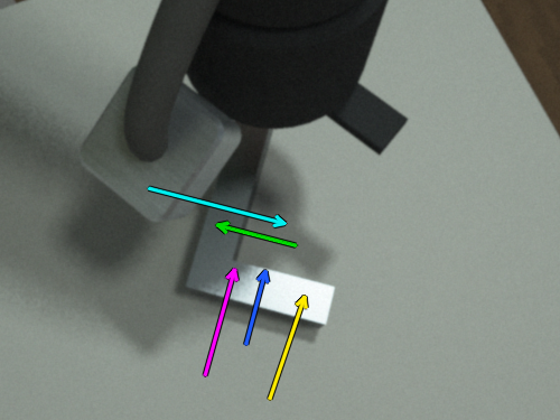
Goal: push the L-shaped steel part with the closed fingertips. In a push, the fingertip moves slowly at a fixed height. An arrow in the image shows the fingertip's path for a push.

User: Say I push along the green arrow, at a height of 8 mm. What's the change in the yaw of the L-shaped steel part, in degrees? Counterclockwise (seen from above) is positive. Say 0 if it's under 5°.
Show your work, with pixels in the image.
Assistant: The push goes from (295, 245) to (218, 225).
In the image, it goes mostly left.
The center of mass is at (247, 229).
The push's line passes through the center of mass.
Pushing left, through the center of mass, slides it with almost no turn.
Answer: 0
